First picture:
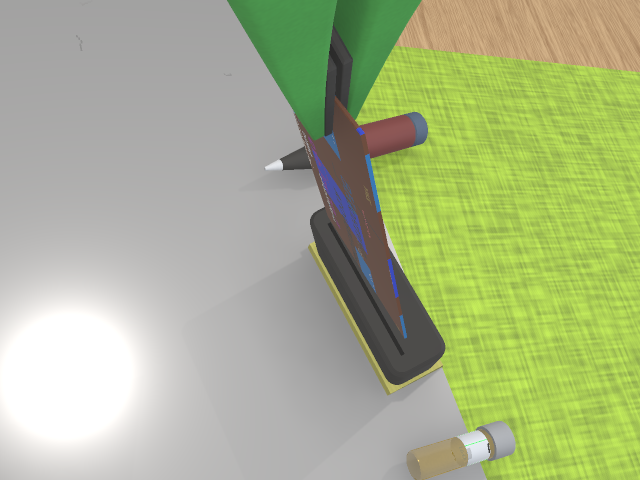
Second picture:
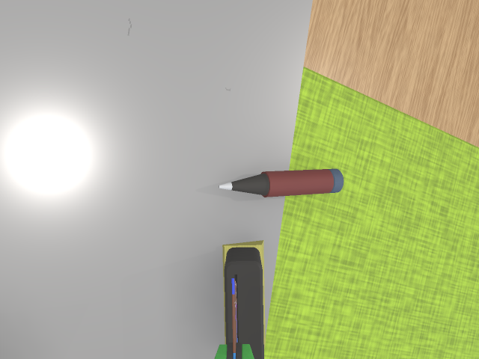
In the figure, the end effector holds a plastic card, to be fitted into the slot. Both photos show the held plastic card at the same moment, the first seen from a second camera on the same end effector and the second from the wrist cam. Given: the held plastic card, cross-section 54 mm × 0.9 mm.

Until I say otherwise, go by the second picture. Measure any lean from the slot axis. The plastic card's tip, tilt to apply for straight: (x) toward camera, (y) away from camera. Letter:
x

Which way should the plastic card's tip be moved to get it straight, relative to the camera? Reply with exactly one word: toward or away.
toward
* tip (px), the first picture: (364, 272)
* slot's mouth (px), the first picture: (364, 286)
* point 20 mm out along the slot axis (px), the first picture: (364, 271)
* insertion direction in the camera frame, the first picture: [0.08, 0.31, 0.95]
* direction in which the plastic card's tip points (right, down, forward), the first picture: [0.21, 0.56, 0.80]
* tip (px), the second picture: (236, 337)
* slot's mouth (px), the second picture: (236, 322)
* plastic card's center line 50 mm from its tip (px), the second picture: (235, 349)
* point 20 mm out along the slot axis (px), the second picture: (236, 337)
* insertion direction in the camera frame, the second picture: [0.01, -0.07, 1.00]
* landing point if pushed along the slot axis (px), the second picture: (236, 322)
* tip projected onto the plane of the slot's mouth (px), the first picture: (364, 286)
